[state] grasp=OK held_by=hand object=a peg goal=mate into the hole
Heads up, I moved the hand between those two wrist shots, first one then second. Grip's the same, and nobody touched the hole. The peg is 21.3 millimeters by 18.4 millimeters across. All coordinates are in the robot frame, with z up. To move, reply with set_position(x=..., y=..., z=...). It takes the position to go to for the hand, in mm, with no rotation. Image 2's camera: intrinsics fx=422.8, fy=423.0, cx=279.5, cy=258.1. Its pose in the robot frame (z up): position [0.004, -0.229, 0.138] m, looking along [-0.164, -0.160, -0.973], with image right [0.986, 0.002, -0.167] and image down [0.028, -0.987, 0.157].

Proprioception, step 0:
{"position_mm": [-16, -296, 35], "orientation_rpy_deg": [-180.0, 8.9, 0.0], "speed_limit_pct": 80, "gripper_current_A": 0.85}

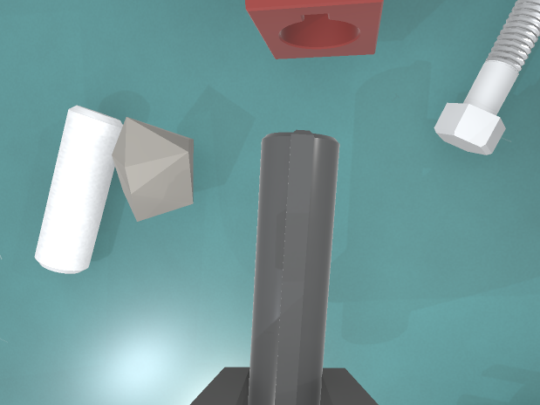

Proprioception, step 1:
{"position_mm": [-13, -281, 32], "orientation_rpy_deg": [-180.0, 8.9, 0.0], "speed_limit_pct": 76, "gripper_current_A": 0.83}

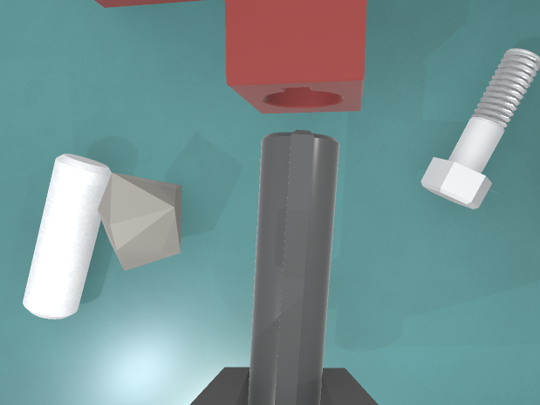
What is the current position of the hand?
[-13, -281, 32]
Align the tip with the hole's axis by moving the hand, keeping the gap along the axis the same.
set_position(x=-13, y=-281, z=28)
